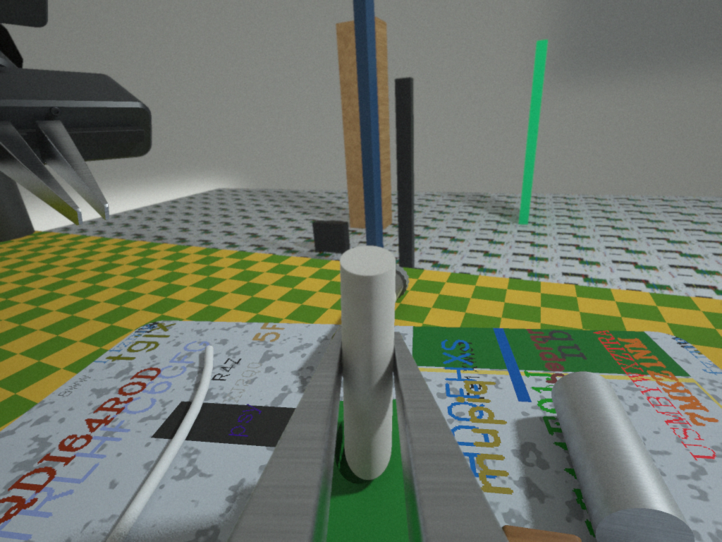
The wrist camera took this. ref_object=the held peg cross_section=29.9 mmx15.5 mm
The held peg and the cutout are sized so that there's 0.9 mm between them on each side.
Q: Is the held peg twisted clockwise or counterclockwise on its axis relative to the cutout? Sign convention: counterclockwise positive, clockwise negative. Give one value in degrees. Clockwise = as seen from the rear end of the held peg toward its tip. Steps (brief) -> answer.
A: Across its tip, its midline runs from (344, 442) to (391, 442)
Matched to the cutout, that would run from (344, 442) to (391, 442)
So it's rolled about 0°
So: 0

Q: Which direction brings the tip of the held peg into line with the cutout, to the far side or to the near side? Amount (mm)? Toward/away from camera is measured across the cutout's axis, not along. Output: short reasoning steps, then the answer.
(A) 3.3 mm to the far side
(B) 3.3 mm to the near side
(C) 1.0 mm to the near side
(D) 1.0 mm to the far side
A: Tip at (367, 442), cutout at (359, 442)
Gap along the axis ≈ 3.2 mm
Pushed straight in, it lands at (368, 449)
Its miss has a component of 7.9 px to the near side
Scale that way ≈ 2.36 px/mm
Offset = 7.9 / 2.36 = 3.3 mm
So: A

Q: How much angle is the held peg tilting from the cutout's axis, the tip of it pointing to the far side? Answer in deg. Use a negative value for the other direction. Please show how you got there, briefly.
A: Tip at (367, 442)
50 mm back along its center line: (367, 303)
If it were straight, that would be at (358, 308)
The difference has a component of 5.1 px to the far side
At about 1.59 px/mm, that's 5.1 / 1.59 = 3.2 mm
Its rear end leans asin(3.2 / 50) = 4° that way, so its tip points to the near side
So: -4

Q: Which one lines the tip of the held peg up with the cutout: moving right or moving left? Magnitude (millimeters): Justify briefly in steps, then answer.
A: Tip at (367, 442), cutout at (359, 442)
Gap along the axis ≈ 3.2 mm
Pushed straight in, it lands at (368, 449)
Its miss has a component of 8.4 px right
Scale that way ≈ 2.95 px/mm
Offset = 8.4 / 2.95 = 2.8 mm
So: left, 2.8 mm

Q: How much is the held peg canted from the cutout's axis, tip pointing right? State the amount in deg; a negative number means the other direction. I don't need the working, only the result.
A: -3
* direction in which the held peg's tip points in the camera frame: [0.01, 0.95, 0.31]
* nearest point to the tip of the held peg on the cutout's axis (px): (358, 435)
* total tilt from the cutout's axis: 5 degrees
